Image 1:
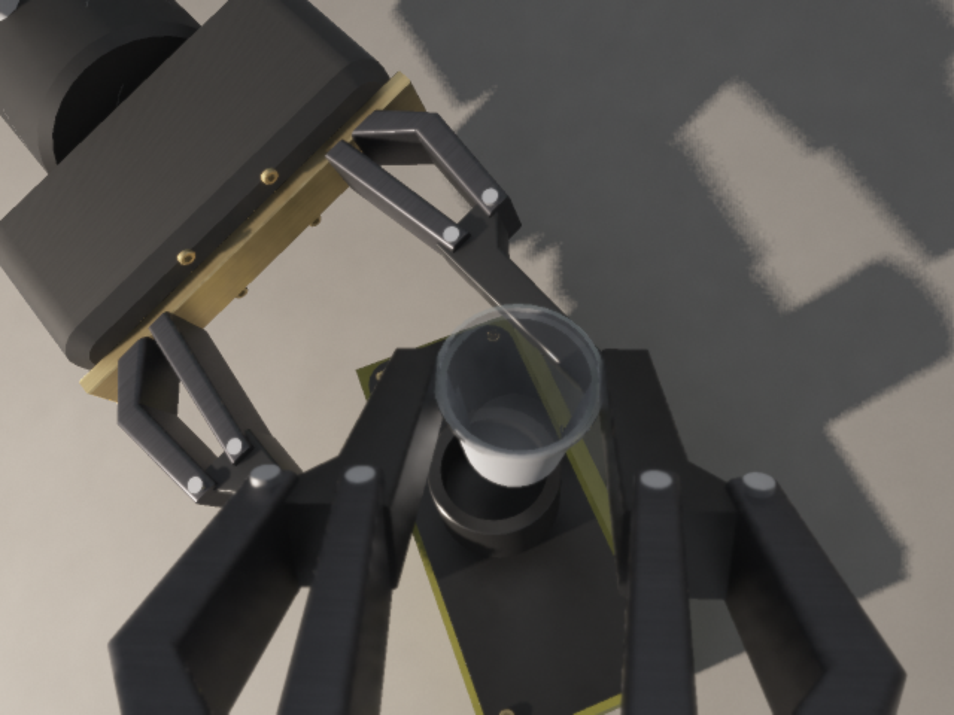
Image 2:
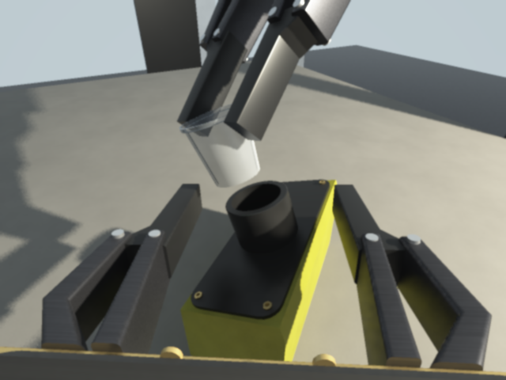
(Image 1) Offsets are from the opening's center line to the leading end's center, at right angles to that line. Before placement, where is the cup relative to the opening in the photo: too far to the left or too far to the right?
It's too far to the right.
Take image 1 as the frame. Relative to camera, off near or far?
Far
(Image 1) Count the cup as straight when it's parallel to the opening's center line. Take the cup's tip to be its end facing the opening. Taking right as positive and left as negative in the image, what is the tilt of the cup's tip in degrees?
-4°
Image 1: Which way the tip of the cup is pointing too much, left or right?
It points too much to the left.
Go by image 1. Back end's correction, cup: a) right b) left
b
